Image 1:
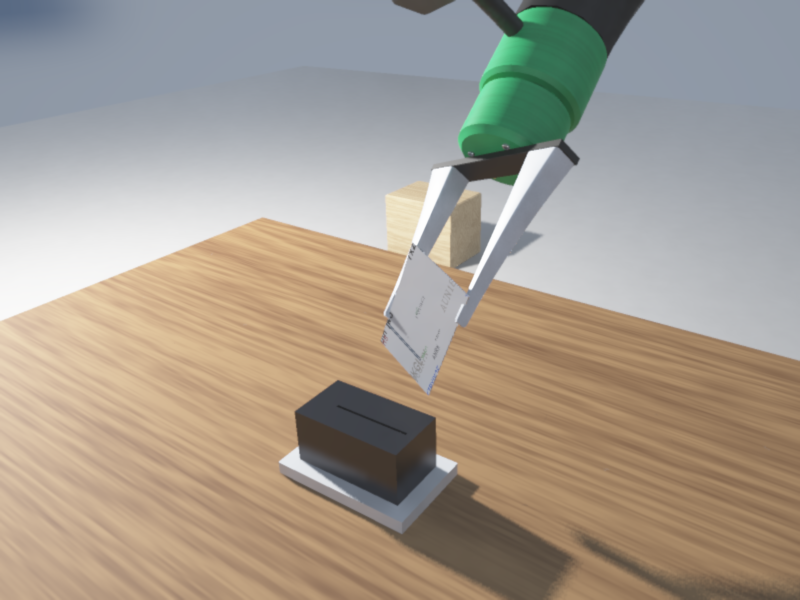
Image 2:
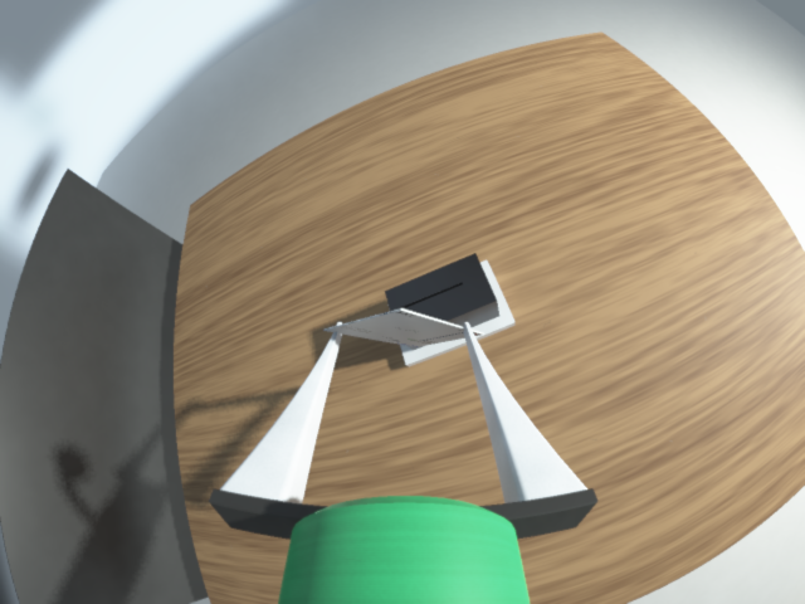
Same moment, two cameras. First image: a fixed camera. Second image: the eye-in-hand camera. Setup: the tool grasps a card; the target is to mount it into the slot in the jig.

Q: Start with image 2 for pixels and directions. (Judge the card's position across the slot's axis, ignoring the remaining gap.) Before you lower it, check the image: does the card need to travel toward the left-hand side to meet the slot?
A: Yes
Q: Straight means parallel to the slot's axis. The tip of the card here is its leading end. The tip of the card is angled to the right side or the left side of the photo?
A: It is angled to the right side.
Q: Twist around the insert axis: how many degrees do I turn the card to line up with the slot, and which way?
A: 16°, counterclockwise
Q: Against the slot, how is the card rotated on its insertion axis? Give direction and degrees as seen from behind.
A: Clockwise 16°
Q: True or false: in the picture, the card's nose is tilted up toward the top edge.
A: True
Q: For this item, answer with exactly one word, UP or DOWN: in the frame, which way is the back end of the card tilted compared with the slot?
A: DOWN
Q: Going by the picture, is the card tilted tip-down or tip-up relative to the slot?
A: tip-up
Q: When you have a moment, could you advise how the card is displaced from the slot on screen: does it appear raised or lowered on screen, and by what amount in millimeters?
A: Lowered, 40.1 mm
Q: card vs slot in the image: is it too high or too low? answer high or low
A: low
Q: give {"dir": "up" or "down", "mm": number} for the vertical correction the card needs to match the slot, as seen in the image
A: {"dir": "up", "mm": 40.1}
